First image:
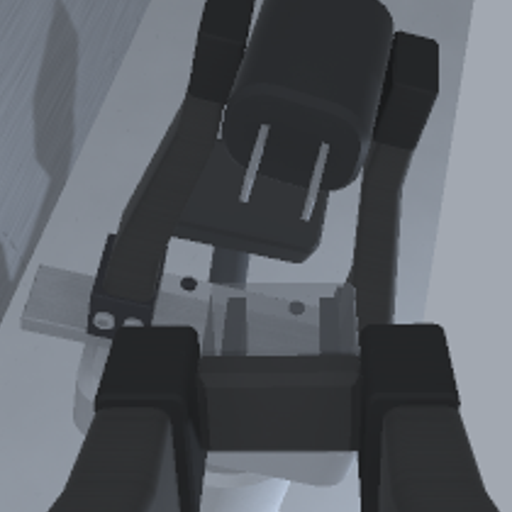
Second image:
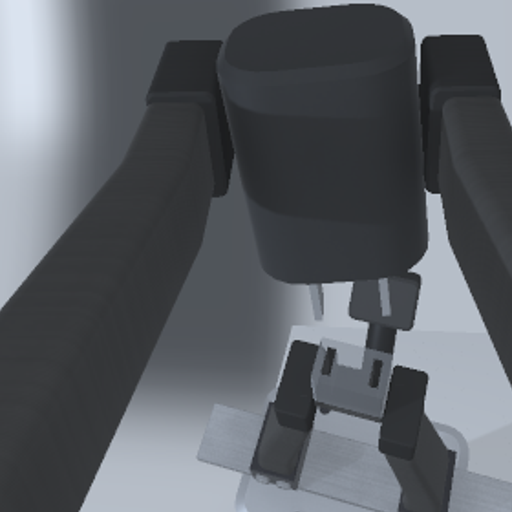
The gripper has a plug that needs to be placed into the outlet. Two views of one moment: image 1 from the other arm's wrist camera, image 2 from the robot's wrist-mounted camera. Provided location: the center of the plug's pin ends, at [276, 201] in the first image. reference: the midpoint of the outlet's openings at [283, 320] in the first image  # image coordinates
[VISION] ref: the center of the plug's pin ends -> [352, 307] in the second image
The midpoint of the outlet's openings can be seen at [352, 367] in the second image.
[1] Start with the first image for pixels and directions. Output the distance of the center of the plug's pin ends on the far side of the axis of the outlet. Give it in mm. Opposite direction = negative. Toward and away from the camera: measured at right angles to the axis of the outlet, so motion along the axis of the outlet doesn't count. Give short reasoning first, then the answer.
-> Tip at [276, 201], outlet at [283, 320]
Gap along the axis ≈ 61.5 mm
Pushed straight in, it lands at [266, 370]
Its miss has a component of 50.8 px away from the camera
Scale that way ≈ 6.03 px/mm
Offset = 50.8 / 6.03 = 8.4 mm
So: 8.4
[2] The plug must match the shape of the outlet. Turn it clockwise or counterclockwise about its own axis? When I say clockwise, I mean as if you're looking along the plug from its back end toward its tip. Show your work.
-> Across its tip, its midline runs from [241, 190] to [311, 211]
Matched to the outlet, that would run from [241, 197] to [312, 204]
So it's rolled about 16° counterclockwise
So: clockwise
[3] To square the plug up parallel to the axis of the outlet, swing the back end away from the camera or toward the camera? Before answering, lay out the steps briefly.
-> Tip at [276, 201]
50 mm back along its center line: [320, 46]
If it were straight, that would be at [282, 116]
The difference has a component of 76.3 px toward the camera
At about 4.4 px/mm, that's 76.3 / 4.4 = 17.3 mm
Its back end leans asin(17.3 / 50) = 20° that way, so its tip points away from the camera
So: away
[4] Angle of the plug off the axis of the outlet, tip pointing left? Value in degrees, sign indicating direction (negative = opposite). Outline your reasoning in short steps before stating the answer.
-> Tip at [276, 201]
50 mm back along its center line: [320, 46]
If it were straight, that would be at [282, 116]
The difference has a component of 34.3 px right
At about 4.37 px/mm, that's 34.3 / 4.37 = 7.8 mm
Its back end leans asin(7.8 / 50) = 9° that way, so its tip points left
So: 9
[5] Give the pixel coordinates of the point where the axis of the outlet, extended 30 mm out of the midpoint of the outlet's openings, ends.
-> [286, 230]
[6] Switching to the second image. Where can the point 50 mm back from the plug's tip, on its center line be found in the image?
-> [320, 79]
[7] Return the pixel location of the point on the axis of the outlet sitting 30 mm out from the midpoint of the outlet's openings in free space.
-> [351, 324]
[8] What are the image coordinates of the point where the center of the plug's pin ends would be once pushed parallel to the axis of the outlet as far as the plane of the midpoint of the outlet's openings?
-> [354, 401]
